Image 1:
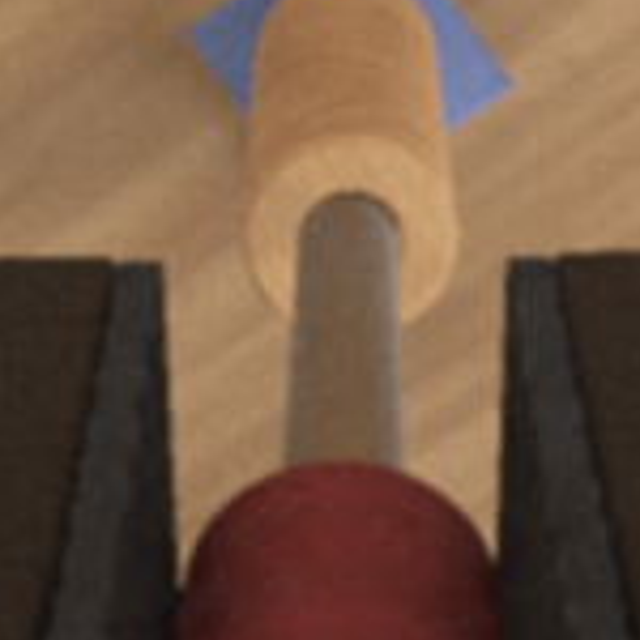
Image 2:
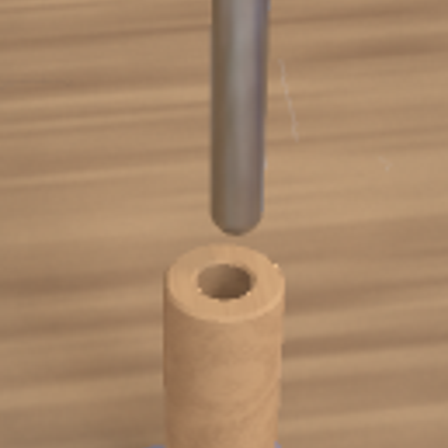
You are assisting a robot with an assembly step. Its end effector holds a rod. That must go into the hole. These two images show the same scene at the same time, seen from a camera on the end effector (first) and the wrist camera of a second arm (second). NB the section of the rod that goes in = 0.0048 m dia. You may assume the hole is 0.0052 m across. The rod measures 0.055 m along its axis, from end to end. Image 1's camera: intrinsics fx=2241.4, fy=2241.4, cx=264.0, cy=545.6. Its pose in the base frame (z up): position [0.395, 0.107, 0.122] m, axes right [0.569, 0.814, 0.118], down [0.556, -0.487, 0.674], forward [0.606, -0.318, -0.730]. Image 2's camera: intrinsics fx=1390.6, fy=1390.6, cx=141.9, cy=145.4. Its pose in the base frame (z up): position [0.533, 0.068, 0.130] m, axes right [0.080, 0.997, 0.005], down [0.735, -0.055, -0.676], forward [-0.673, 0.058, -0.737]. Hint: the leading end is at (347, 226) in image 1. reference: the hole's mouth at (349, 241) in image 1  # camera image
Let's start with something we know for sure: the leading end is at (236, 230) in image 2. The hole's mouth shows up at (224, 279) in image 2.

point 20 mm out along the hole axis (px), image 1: (353, 427)
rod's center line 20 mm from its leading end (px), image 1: (343, 412)
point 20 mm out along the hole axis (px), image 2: (228, 89)
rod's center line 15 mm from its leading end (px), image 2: (238, 86)
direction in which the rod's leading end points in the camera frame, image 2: [0.02, 0.85, 0.53]
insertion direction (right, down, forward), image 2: [0.01, 0.83, 0.55]
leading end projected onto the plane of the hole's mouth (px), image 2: (235, 263)
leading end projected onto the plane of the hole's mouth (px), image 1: (346, 196)
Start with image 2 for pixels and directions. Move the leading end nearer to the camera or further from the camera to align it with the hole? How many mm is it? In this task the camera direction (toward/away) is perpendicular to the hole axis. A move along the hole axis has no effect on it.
nearer, 2.3 mm
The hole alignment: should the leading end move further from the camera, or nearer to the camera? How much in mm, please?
nearer, 2.3 mm
